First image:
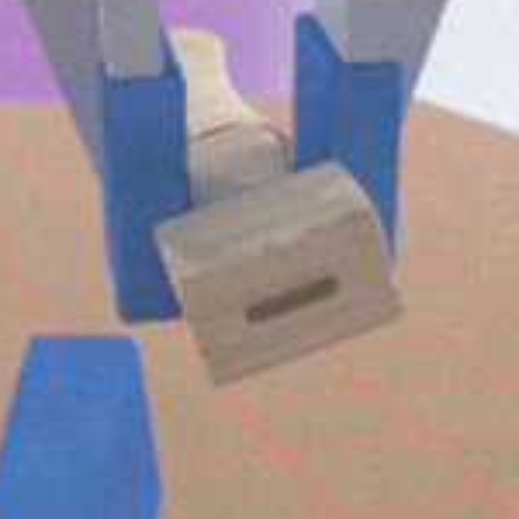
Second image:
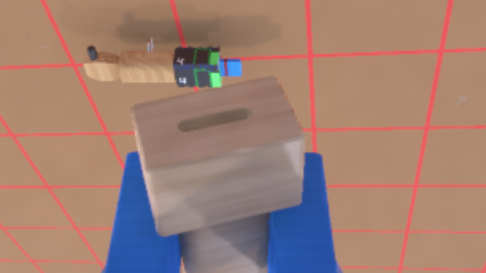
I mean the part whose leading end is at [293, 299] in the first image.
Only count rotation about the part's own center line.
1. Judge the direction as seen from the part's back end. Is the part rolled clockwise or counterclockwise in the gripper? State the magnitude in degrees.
16° clockwise
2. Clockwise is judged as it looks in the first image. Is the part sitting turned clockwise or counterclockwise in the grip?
Counterclockwise
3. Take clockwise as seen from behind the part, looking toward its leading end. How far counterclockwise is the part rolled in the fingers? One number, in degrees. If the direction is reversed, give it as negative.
-16
